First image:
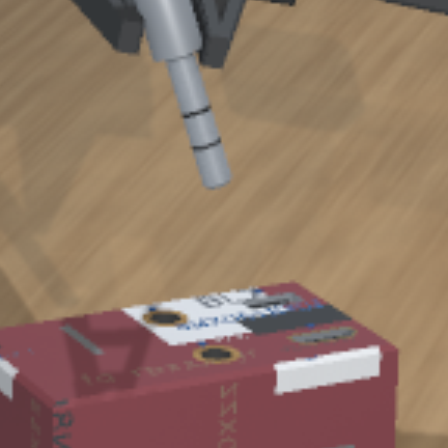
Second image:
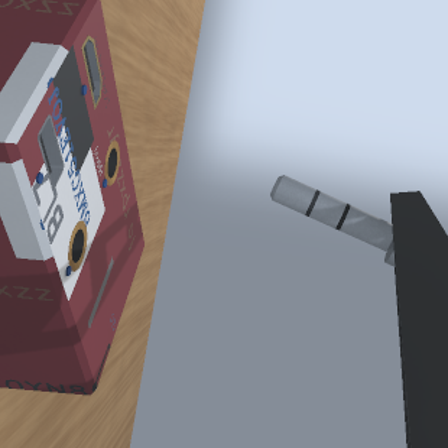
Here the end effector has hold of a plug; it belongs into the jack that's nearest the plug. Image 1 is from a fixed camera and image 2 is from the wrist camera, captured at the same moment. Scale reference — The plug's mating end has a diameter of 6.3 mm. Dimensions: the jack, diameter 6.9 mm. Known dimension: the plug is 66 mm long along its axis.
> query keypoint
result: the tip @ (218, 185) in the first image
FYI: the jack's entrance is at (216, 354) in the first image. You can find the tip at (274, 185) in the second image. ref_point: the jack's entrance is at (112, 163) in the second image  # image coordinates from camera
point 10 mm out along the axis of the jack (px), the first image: (217, 310)
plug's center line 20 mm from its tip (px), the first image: (191, 96)
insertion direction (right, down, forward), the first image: [-0.04, 0.98, 0.21]
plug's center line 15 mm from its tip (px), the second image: (334, 213)
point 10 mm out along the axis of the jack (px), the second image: (156, 167)
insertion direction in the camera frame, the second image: [-0.99, -0.10, -0.05]
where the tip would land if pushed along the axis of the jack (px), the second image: (108, 168)
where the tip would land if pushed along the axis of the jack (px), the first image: (213, 350)
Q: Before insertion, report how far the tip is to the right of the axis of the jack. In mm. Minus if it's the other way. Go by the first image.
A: -1
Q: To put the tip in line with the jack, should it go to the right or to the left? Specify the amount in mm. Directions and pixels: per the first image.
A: right, 1 mm
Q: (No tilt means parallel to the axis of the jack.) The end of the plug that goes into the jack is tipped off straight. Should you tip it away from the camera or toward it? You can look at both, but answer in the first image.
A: away
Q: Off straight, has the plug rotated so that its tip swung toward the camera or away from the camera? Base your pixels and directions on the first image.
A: Toward the camera
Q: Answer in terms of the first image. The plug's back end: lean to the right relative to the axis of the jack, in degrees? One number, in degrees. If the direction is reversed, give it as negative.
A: -18
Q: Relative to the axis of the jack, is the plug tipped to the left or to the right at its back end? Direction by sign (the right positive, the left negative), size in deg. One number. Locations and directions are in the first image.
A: -18
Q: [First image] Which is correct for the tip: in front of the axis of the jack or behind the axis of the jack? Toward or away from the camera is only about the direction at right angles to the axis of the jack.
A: behind
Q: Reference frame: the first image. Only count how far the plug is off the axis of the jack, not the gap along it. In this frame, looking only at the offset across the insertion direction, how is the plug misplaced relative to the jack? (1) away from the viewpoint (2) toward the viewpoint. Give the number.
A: 1
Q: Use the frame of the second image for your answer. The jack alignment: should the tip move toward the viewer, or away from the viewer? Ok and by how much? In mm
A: away, 2 mm
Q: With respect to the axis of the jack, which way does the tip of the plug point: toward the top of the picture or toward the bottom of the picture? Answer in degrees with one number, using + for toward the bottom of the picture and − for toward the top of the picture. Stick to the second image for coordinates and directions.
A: -19
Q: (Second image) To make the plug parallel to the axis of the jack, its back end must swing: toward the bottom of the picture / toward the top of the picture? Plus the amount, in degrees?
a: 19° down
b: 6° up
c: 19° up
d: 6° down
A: c
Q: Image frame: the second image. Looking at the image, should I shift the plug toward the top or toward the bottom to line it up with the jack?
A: Shift it toward the top of the image.
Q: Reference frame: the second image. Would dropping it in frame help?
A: No
